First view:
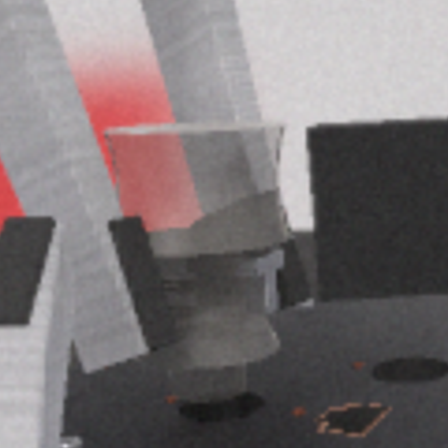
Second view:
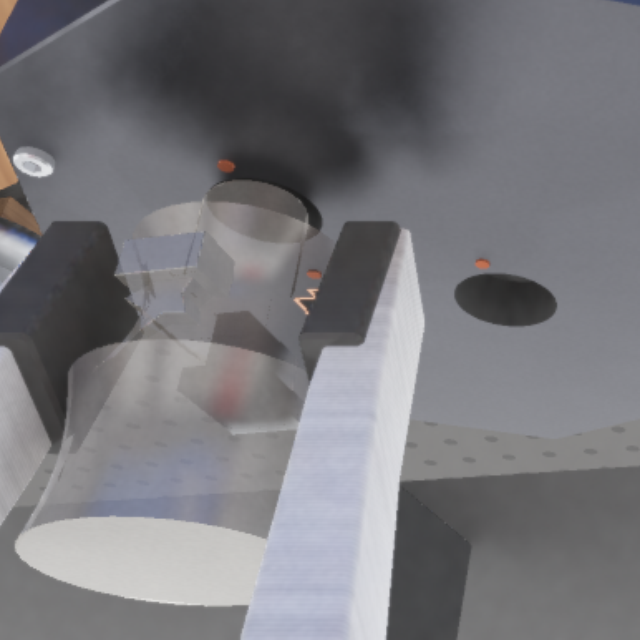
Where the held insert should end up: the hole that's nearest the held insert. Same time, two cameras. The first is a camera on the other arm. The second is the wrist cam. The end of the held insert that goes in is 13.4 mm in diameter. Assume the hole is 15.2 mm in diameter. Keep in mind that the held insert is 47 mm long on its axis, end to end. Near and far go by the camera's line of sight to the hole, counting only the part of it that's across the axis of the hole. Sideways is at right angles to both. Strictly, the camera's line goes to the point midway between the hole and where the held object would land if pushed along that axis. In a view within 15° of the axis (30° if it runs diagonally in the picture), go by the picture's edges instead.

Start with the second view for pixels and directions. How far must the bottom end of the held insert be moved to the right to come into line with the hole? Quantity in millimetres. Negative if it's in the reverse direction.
1.1
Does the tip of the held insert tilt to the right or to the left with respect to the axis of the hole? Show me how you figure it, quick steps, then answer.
Tip at [257, 208]
30 mm back along its center line: [206, 420]
If it were straight, that would be at [190, 417]
The difference has a component of 16.3 px to the right
At about 9.07 px/mm, that's 16.3 / 9.07 = 1.8 mm
Its back end leans asin(1.8 / 30) = 3° that way, so its tip points to the left
So: Left
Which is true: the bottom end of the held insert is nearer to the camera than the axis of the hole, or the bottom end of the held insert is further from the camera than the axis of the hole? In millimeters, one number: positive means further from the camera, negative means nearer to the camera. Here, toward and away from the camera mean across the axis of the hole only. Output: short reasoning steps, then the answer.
The second view: tip at [257, 208], hole at [265, 212]
The first view: tip at [207, 391], hole at [221, 405]
Let g be the gap along the axis, d the offset away from the second view's camera, and s the offset to the right in the second view
s ≈ -1.1 mm
In the second view it looks -0.2 mm out along the axis: 0.85 g + 0.53 d = -0.2
In the first view it looks 2.8 mm out along the axis: 0.94 g - 0.31 d + 0.12 s = 2.8
Solving: g = 2.0 mm, d = -3.5 mm
So: -3.5
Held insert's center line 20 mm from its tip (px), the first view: [202, 281]
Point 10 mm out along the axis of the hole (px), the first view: [216, 351]
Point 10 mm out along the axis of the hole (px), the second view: [245, 275]
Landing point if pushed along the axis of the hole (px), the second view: [260, 196]
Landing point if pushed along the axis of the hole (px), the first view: [208, 401]
